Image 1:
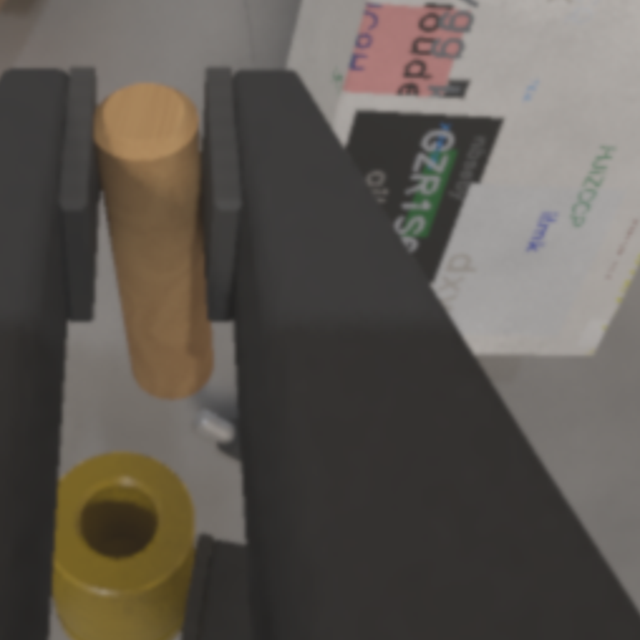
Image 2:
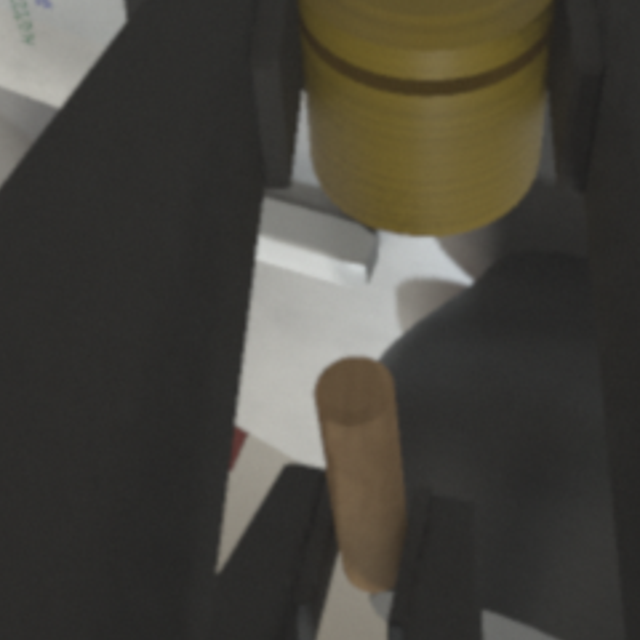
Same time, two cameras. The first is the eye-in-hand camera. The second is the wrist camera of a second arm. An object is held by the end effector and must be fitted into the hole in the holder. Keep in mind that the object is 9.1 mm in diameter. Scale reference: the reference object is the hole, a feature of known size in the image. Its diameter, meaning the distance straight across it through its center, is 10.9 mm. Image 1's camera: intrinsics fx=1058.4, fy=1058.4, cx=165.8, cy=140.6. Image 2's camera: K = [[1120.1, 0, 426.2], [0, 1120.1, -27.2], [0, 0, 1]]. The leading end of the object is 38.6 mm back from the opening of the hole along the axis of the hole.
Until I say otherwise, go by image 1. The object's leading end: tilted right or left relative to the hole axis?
Right

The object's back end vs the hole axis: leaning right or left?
Left

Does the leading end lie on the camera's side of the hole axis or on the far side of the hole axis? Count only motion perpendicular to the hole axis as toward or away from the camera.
Camera's side

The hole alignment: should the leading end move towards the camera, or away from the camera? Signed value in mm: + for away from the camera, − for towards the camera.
+3

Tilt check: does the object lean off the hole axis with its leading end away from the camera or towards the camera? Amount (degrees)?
3 degrees away
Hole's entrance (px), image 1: (118, 517)
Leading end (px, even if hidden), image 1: (173, 368)
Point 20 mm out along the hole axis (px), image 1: (113, 437)
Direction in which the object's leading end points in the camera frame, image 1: [0.07, 0.69, 0.72]
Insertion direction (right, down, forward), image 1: [0.00, 0.74, 0.67]
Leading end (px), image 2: (352, 383)
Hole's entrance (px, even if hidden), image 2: (424, 146)
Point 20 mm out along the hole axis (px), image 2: (422, 275)
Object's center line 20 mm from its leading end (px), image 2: (365, 480)
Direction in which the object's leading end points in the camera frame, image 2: [-0.04, -0.81, -0.58]
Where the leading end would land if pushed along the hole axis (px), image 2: (339, 158)
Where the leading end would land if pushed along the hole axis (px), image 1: (172, 538)
